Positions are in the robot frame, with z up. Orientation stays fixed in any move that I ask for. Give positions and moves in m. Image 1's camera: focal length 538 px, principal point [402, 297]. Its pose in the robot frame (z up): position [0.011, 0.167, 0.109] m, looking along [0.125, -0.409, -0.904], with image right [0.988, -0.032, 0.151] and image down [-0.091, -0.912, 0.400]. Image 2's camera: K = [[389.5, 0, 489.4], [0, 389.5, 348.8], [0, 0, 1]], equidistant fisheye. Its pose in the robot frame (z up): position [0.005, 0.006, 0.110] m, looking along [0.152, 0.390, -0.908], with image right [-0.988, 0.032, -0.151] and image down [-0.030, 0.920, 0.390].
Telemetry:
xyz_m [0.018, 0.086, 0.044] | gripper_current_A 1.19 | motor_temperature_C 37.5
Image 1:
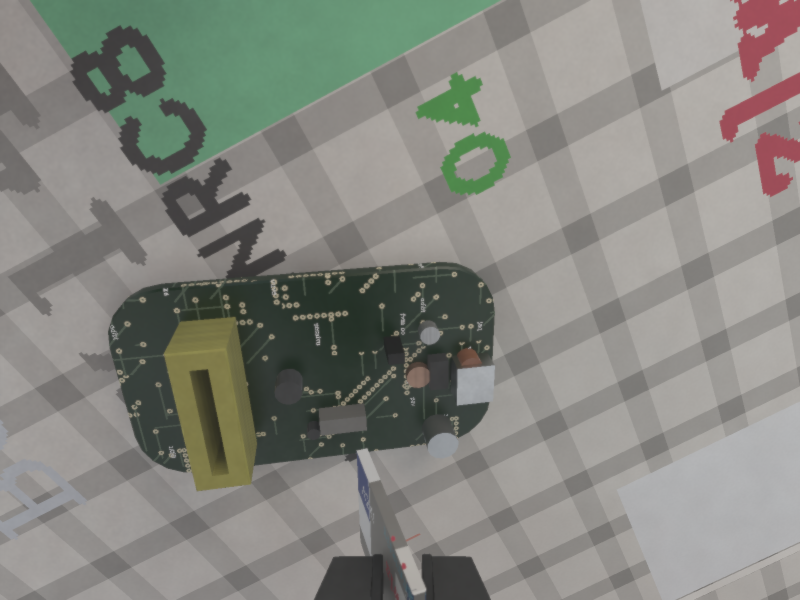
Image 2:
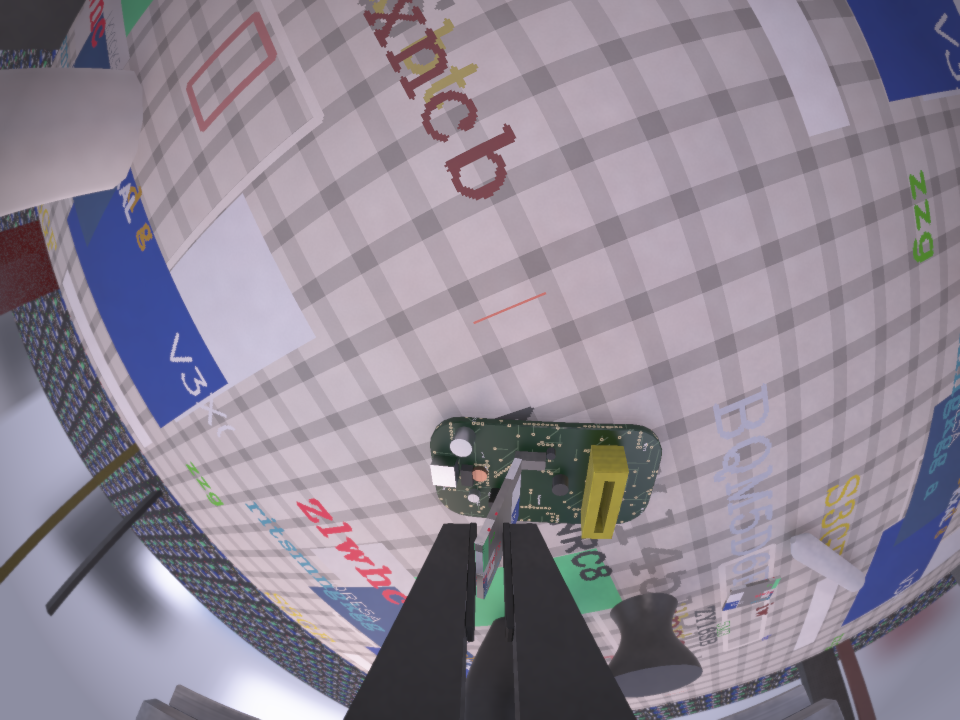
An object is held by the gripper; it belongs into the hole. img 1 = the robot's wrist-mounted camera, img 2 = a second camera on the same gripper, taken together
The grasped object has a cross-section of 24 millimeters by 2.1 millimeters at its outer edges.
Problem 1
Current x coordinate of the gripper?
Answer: 0.018 m

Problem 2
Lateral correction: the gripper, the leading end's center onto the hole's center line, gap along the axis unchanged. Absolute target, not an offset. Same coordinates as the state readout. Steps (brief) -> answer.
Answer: Now at [0.018, 0.086, 0.044]
Move by [-0.029, 0.016, 0.000]
x: 0.018 - 0.029 = -0.011
y: 0.086 + 0.016 = 0.102
z: 0.044 + 0.000 = 0.044
=> [-0.011, 0.102, 0.044]

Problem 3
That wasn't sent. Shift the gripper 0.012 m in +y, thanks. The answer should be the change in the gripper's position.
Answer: [0.000, 0.012, 0.000]
